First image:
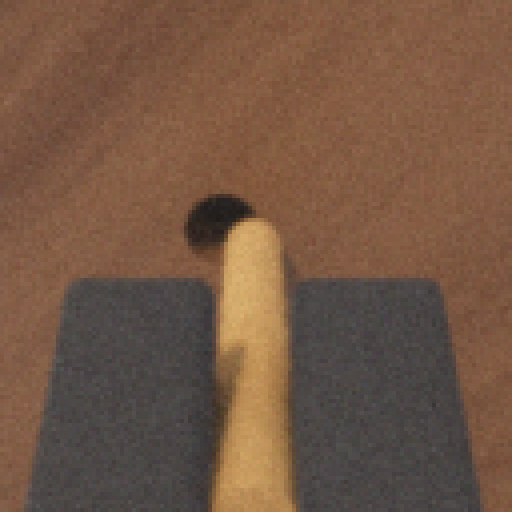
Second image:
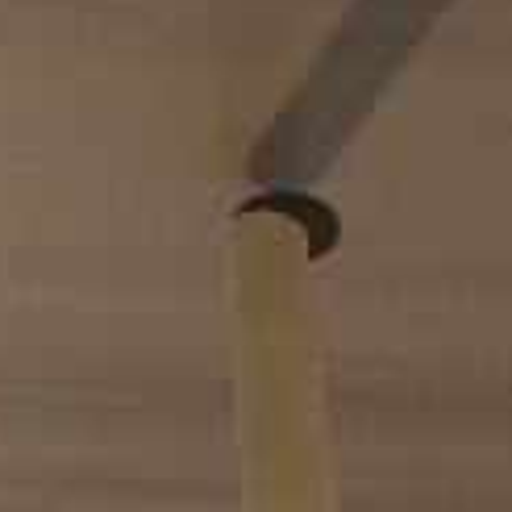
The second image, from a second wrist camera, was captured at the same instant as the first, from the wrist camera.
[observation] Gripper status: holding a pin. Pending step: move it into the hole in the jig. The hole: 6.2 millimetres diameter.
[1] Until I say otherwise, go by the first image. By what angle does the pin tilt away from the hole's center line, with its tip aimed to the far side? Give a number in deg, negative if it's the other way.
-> +5.2

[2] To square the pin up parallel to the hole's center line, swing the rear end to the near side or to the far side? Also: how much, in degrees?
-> 5.2° to the far side

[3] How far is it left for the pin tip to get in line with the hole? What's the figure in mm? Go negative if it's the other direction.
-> +2.5

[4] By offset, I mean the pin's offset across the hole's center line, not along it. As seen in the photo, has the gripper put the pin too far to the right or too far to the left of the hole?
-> It has put it too far to the right.

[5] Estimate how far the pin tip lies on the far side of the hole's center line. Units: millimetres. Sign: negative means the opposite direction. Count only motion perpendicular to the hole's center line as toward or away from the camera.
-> +0.5
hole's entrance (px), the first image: x=222, y=229
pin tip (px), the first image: x=253, y=246
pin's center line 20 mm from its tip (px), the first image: x=253, y=338
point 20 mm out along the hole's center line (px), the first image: x=220, y=340
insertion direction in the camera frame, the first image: [-0.02, -0.26, 0.97]
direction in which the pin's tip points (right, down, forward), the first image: [0.00, -0.17, 0.99]
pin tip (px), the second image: x=265, y=235
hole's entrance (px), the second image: x=285, y=228
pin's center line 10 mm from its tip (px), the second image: x=280, y=397
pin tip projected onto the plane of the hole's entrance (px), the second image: x=260, y=202
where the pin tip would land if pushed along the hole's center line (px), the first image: x=253, y=235
